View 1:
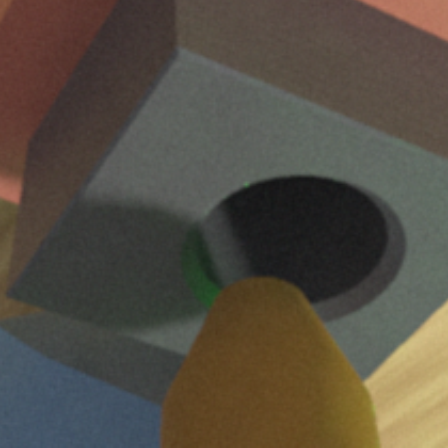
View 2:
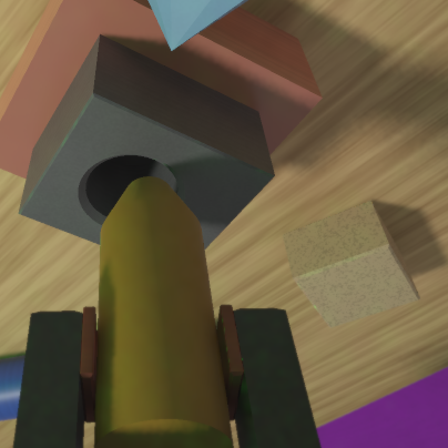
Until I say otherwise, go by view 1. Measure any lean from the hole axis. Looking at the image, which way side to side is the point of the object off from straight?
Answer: Right
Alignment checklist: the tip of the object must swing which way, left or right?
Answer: left
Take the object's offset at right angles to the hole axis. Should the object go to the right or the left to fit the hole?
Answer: It should go to the right.
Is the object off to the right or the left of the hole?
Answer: It's off to the left.
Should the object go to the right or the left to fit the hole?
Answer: It should go to the right.
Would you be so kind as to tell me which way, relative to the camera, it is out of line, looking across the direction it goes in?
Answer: Away from the camera
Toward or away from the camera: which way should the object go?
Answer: Toward the camera
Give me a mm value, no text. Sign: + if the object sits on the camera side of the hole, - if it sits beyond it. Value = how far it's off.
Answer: -3.9
